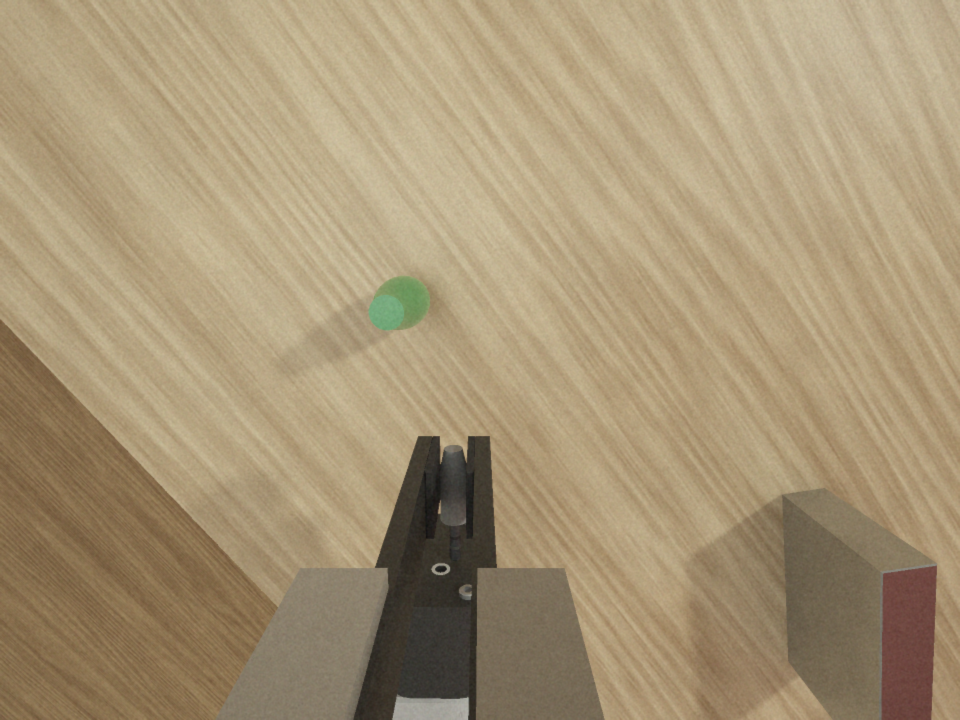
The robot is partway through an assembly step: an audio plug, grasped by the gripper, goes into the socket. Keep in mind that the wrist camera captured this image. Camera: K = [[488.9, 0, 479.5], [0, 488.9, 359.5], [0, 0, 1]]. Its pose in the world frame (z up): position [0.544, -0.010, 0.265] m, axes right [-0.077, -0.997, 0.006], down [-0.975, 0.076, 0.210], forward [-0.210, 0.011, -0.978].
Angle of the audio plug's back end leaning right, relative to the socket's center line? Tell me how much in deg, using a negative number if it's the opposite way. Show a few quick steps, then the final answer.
Tip at (455, 558)
30 mm back along its center line: (453, 470)
If it were straight, that would be at (456, 469)
The difference has a component of 2.4 px left
At about 3.32 px/mm, that's 2.4 / 3.32 = 0.7 mm
Its back end leans asin(0.7 / 30) = 1° that way, so its tip points right
Answer: -1
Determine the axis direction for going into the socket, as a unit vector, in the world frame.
[-1.00, 0.10, 0.00]
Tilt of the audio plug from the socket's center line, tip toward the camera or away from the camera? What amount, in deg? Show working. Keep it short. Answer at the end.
Tip at (455, 558)
30 mm back along its center line: (453, 470)
If it were straight, that would be at (456, 469)
The difference has a component of 0.3 px toward the camera
At about 1.43 px/mm, that's 0.3 / 1.43 = 0.2 mm
Its back end leans asin(0.2 / 30) = 0° that way
Answer: 0°
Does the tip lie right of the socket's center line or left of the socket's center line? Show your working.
Tip at (455, 558), socket at (440, 569)
Gap along the axis ≈ 1.1 mm
Pushed straight in, it lands at (455, 561)
Its miss has a component of 14.4 px right
Scale that way ≈ 3.22 px/mm
Offset = 14.4 / 3.22 = 4.5 mm
Answer: Right
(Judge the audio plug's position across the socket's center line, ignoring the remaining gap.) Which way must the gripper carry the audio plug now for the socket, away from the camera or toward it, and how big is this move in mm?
Toward the camera, 3.5 mm.
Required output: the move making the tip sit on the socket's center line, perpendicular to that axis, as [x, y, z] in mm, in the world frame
[0.4, 4.2, 3.7]
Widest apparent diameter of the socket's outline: 12 px
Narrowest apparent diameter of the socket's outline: 8 px
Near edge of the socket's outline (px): (440, 572)
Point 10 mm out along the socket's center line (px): (440, 539)
